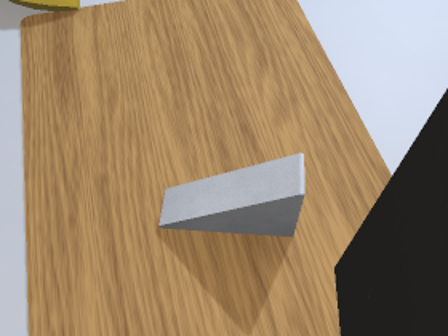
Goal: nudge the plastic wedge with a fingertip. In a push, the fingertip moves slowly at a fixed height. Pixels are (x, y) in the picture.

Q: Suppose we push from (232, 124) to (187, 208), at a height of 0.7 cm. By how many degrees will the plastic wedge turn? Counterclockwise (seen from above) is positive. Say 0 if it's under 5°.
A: 32
